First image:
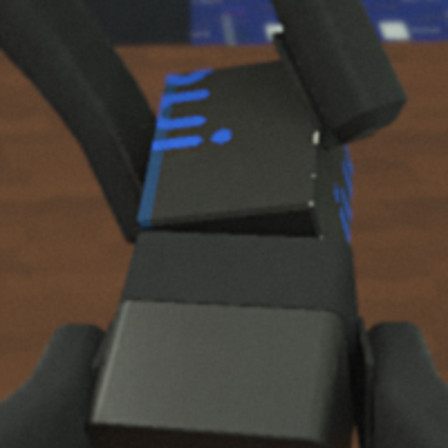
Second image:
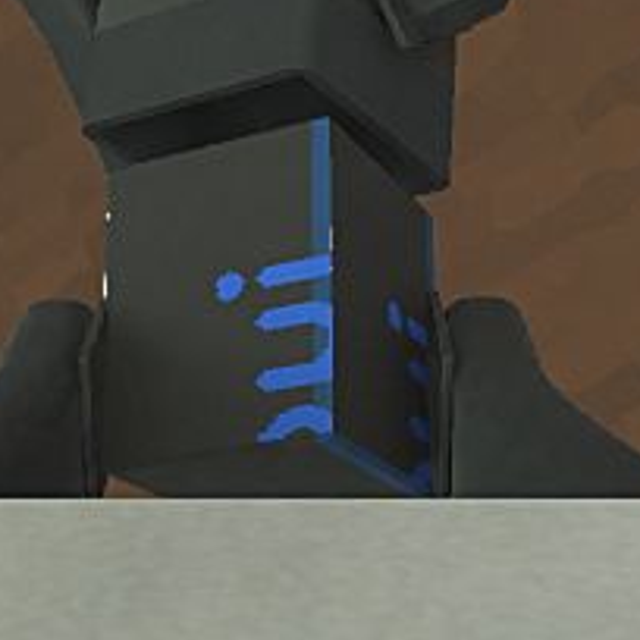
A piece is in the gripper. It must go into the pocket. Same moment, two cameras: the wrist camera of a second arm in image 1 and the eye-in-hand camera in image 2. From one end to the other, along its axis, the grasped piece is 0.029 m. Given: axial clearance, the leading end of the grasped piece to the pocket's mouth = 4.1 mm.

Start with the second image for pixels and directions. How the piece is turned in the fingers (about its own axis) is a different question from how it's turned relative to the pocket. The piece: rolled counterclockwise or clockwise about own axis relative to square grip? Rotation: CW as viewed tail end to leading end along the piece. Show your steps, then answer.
Across its leading end, its midline runs from (178, 212) to (378, 166)
Square in the fingers, that would run from (162, 191) to (388, 188)
So it's rolled about 26° counterclockwise
So: Counterclockwise
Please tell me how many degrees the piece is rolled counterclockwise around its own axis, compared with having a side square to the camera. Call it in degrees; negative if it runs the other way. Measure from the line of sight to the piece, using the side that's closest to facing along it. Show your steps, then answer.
Across its leading end, its midline runs from (178, 212) to (378, 166)
Square to the camera, that would run from (162, 189) to (388, 190)
So it's rolled about 28° counterclockwise
So: 28
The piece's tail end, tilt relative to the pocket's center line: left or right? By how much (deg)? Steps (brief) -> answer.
Leading end at (275, 190)
20 mm back along its center line: (274, 387)
If it were straight, that would be at (256, 387)
The difference has a component of 18.0 px right
At about 10.95 px/mm, that's 18.0 / 10.95 = 1.6 mm
Its tail end leans asin(1.6 / 20) = 5° that way, so its leading end points left
So: 5 deg right
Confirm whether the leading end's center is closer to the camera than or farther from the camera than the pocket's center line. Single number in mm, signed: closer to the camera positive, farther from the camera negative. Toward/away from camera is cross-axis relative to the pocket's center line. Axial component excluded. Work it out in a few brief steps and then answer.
The second image: leading end at (275, 190), pocket at (267, 158)
The first image: leading end at (245, 272), pocket at (254, 301)
Let g be the gap along the axis, d the offset away from the second image's camera, and s the offset to the right in the second image
s ≈ 1.0 mm
In the second image it looks 2.9 mm out along the axis: 0.9 g + 0.44 d = 2.9
In the first image it looks -1.9 mm across the axis (right is positive): 0.78 d - 0.63 s = -1.9
Solving: g = 4.0 mm, d = -1.6 mm
So: 1.6
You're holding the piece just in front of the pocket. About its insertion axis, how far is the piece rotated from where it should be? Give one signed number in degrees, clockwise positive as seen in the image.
+7°
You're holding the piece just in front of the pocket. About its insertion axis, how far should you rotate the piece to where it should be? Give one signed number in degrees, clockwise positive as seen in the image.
-7°
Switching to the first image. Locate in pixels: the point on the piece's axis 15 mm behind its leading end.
(254, 191)
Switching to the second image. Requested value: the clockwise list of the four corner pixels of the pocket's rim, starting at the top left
(91, 131), (300, 74), (439, 185), (240, 227)
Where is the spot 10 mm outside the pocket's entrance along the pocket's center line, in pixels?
(258, 252)
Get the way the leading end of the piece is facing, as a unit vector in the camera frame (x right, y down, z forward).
[0.01, -0.93, 0.37]
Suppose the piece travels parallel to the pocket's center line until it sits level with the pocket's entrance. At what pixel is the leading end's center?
(278, 152)
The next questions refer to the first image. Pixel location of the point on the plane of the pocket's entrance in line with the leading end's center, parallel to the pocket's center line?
(240, 297)
